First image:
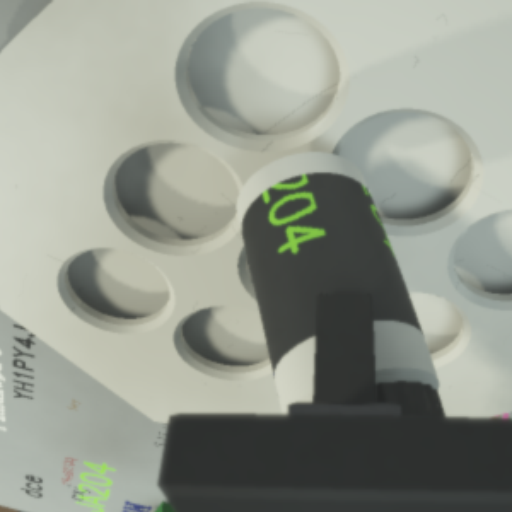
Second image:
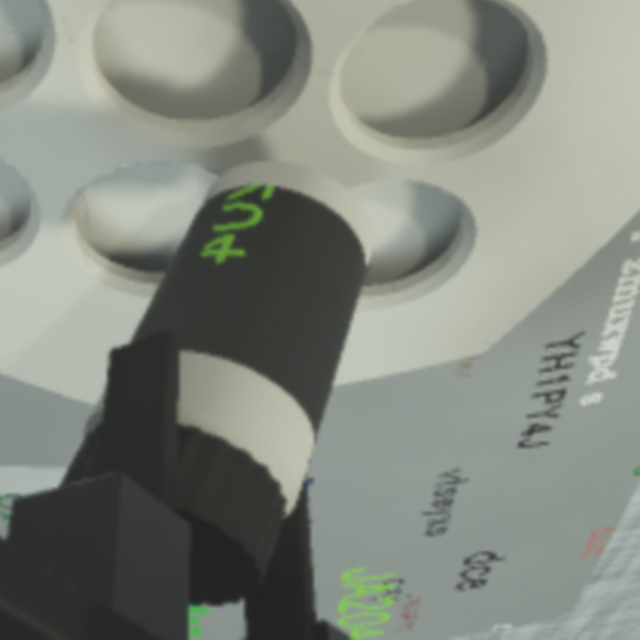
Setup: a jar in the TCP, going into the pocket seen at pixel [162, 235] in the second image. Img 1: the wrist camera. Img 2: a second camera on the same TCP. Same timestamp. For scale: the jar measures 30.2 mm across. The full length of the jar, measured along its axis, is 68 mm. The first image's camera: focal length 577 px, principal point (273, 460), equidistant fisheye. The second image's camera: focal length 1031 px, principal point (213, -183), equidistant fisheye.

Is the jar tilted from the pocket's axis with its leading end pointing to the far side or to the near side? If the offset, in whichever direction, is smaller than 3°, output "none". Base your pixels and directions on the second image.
Far side
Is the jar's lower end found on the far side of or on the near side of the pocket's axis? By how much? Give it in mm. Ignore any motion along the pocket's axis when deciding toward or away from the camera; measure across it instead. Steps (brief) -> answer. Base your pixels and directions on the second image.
The second image: leading end at (289, 222), pocket at (162, 235)
The first image: leading end at (299, 194), pocket at (406, 177)
Let g be the gap along the axis, d the offset away from the second image's camera, and s the offset to the right in the second image
s ≈ 22.6 mm
In the second image it looks -2.3 mm out along the axis: 0.73 g + 0.68 d - 0.05 s = -2.3
In the first image it looks 0.3 mm out along the axis: 0.54 g - 0.65 d - 0.53 s = 0.3
Solving: g = 9.0 mm, d = -11.4 mm
=> Near side, 11.4 mm
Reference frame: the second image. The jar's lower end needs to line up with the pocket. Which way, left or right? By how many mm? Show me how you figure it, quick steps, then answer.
Leading end at (289, 222), pocket at (162, 235)
Gap along the axis ≈ 9.0 mm
Pushed straight in, it lands at (285, 186)
Its miss has a component of 124.8 px right
Scale that way ≈ 5.52 px/mm
Offset = 124.8 / 5.52 = 22.6 mm
=> Left, 22.6 mm
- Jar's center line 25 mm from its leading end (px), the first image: (326, 278)
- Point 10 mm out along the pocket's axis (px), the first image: (410, 199)
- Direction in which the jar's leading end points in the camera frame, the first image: [-0.20, -0.94, 0.29]
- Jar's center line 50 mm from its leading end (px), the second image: (197, 446)
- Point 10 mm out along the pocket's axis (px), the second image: (162, 274)
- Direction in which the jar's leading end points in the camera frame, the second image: [0.30, -0.32, 0.90]
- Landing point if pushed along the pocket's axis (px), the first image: (301, 173)
